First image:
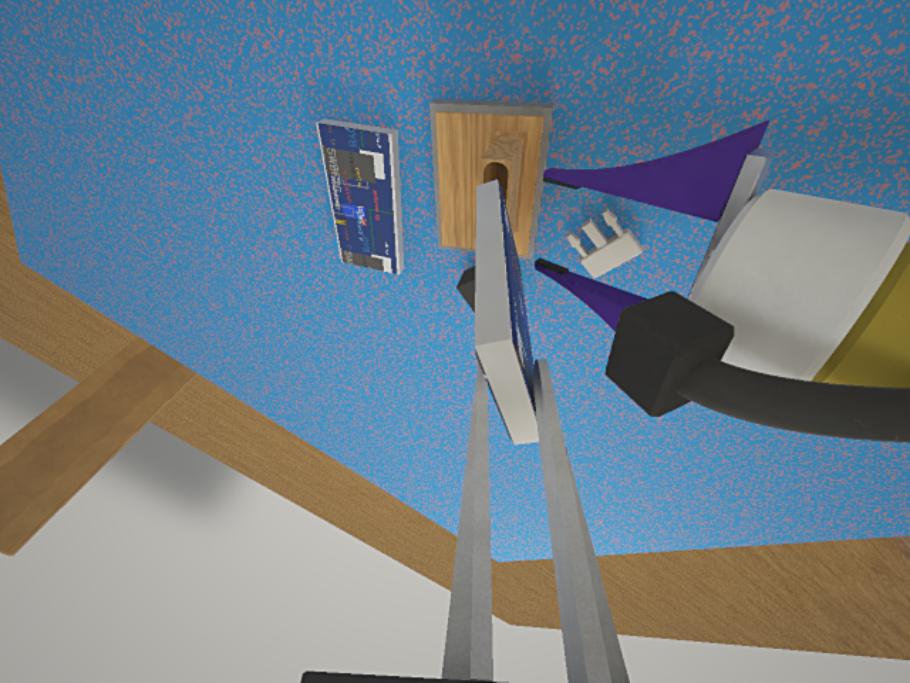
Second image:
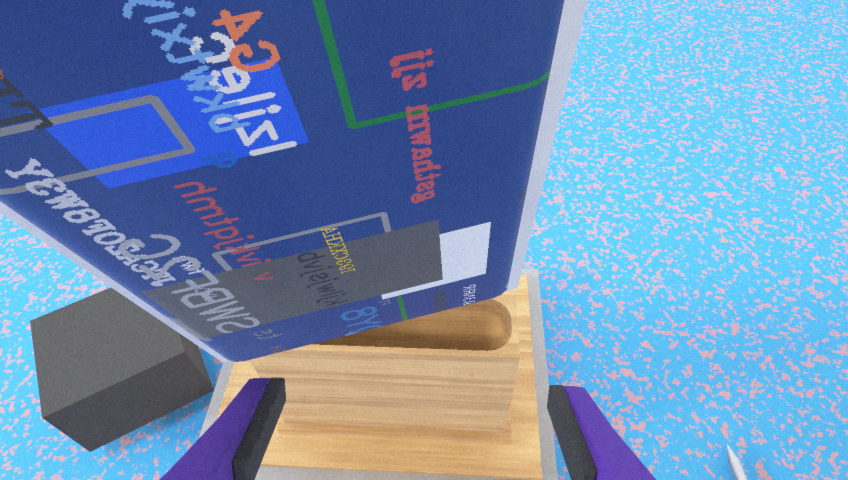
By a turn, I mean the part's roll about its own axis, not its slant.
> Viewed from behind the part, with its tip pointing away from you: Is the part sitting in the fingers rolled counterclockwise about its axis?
yes
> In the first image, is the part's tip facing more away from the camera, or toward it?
away
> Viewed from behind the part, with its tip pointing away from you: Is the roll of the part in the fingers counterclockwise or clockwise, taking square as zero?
counterclockwise
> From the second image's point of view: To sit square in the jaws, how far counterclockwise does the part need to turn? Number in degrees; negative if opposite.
-17
